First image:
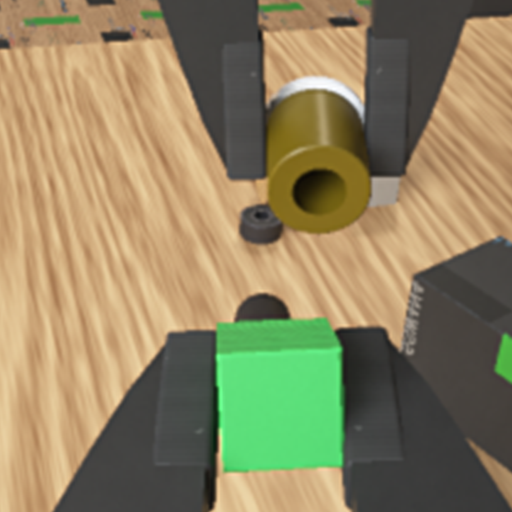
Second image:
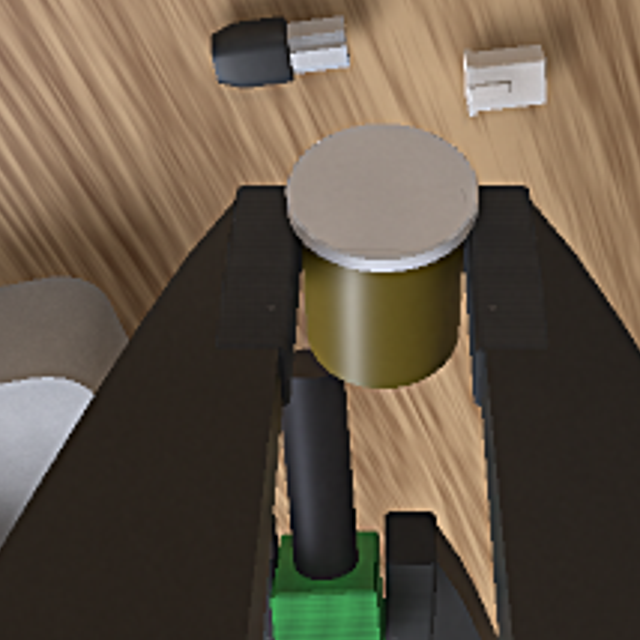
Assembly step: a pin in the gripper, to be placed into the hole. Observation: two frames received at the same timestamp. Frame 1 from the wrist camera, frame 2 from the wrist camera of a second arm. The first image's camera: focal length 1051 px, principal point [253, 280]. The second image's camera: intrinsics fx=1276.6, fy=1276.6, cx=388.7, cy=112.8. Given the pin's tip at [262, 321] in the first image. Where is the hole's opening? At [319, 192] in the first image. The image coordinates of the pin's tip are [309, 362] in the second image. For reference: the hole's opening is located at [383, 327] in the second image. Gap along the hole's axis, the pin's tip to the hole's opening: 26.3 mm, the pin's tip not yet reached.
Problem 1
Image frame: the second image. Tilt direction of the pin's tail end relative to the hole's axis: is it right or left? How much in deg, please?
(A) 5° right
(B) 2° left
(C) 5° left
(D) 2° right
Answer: D
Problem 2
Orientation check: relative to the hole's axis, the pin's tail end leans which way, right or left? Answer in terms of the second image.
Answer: Right
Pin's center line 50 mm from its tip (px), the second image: [331, 616]
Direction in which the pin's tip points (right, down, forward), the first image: [-0.04, -0.19, 0.98]
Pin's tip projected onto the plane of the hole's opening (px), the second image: [302, 258]
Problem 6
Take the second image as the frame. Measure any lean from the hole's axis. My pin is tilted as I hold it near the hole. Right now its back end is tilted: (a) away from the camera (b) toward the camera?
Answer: b
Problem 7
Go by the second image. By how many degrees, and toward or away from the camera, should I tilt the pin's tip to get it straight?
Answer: 26 degrees, toward the camera.
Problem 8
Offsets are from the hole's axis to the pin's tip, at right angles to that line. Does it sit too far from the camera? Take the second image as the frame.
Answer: Yes.
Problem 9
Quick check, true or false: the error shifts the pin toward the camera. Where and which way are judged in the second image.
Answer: False
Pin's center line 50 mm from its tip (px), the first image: [277, 393]
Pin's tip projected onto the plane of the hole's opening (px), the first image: [262, 245]
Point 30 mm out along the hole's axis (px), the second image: [383, 444]
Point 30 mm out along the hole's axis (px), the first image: [326, 276]
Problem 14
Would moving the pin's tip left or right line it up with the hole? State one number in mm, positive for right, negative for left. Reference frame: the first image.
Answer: 12.8
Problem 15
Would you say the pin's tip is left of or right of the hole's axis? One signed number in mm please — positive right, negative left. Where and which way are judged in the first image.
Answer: -12.8
